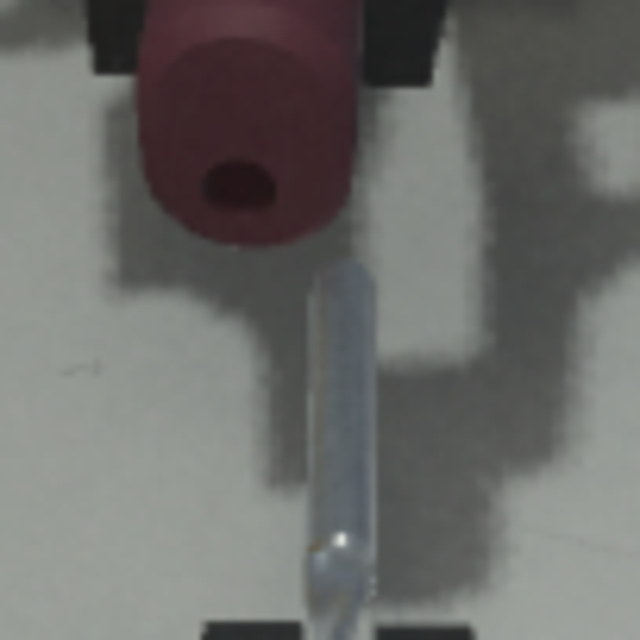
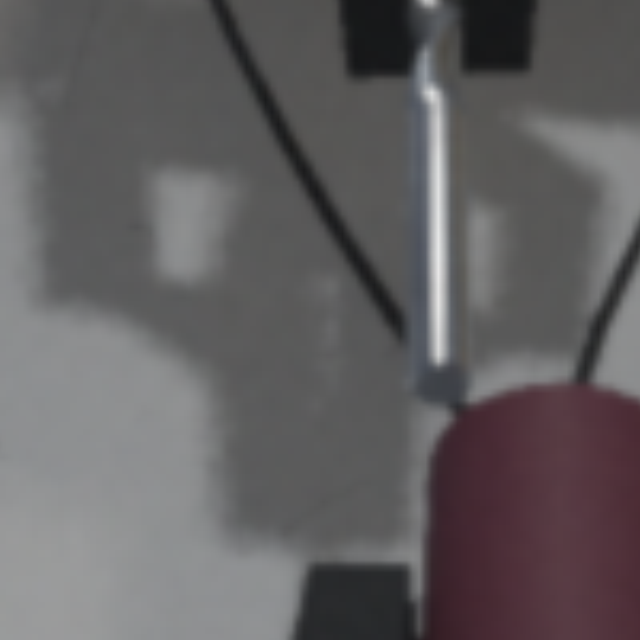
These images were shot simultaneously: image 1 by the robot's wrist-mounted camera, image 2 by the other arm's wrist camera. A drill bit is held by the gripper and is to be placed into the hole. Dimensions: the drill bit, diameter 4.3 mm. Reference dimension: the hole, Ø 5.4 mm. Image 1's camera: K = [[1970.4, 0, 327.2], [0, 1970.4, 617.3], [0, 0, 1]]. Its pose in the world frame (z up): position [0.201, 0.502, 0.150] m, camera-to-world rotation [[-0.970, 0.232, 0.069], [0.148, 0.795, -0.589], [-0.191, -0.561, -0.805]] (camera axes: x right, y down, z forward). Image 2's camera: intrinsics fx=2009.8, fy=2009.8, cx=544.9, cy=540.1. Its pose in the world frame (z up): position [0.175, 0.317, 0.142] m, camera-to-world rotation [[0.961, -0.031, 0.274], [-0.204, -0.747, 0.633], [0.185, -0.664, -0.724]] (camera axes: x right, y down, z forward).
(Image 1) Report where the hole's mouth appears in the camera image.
(239, 189)
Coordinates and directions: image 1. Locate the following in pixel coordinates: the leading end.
(344, 280)
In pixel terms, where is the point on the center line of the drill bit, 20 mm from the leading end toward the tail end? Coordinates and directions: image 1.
(340, 497)
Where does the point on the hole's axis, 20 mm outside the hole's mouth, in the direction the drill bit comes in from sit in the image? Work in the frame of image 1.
(213, 394)
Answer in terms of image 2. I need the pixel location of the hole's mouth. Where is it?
(568, 534)
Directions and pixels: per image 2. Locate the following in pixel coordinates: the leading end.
(440, 388)
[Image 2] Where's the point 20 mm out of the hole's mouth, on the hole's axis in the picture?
(567, 306)
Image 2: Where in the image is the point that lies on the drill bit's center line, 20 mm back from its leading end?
(437, 172)
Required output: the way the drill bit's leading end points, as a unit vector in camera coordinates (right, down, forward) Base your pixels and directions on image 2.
[0.04, 0.80, -0.60]
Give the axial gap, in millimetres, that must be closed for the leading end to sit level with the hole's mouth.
10.6 mm
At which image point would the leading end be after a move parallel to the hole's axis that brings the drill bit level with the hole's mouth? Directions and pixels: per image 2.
(434, 515)
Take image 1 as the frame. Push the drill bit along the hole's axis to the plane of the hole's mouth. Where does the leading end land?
(352, 175)
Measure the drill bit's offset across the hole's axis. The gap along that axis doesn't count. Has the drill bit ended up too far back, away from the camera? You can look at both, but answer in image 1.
No
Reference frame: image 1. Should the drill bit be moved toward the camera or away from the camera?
away from the camera
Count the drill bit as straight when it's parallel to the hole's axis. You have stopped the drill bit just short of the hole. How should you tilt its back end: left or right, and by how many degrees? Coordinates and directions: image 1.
Left, 2.2°
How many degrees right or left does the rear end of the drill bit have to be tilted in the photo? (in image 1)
2.2° left.
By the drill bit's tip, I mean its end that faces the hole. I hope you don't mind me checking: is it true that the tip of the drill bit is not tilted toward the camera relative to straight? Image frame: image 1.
Yes
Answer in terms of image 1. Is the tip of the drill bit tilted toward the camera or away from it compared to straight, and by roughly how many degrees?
Away from the camera, 3.1°
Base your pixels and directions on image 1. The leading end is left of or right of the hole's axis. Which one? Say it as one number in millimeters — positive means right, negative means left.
7.9
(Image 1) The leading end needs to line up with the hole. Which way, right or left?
Left
